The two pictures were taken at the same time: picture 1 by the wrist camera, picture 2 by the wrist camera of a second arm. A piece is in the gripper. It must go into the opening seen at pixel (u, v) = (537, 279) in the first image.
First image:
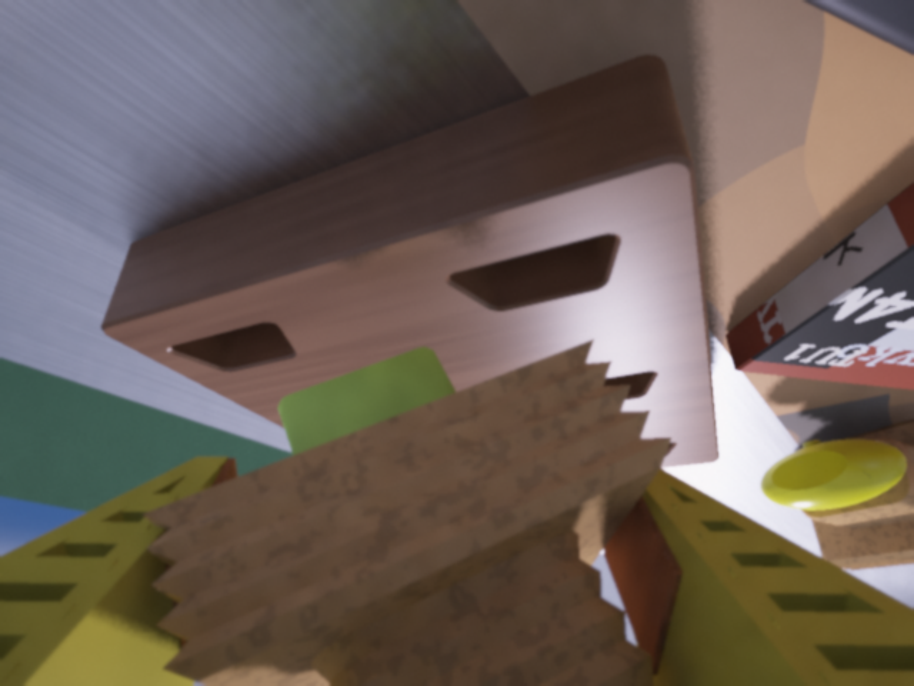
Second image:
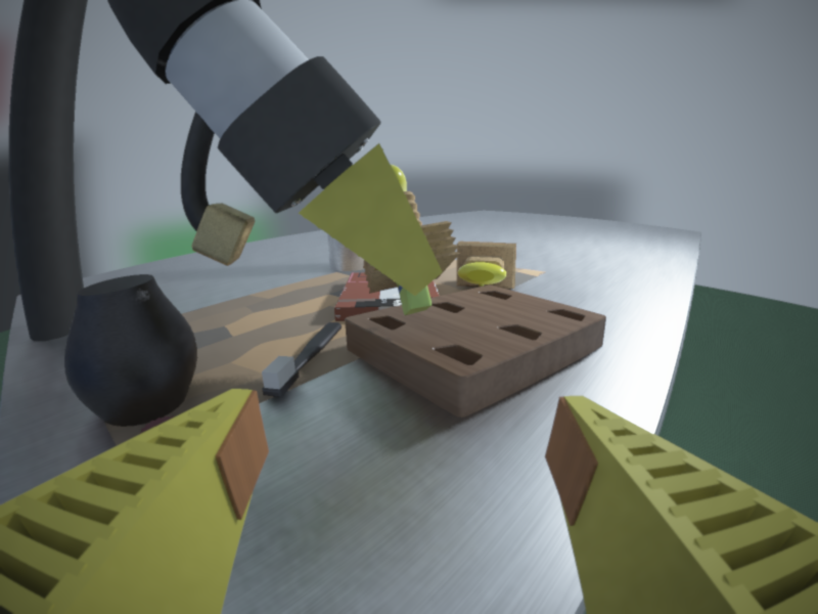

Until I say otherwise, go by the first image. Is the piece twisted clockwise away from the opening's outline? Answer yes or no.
Yes

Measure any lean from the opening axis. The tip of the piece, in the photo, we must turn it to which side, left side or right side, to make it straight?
right

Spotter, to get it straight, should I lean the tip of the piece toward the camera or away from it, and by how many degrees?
Toward the camera, 8°

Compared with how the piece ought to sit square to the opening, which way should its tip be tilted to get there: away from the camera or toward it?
Toward it

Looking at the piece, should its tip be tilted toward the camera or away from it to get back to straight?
toward

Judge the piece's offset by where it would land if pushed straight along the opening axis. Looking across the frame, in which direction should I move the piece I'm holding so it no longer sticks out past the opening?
To the right.

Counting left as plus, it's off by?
29.2 mm

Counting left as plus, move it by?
-29.2 mm

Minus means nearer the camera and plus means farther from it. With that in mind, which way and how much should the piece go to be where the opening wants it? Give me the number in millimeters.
-12.0 mm
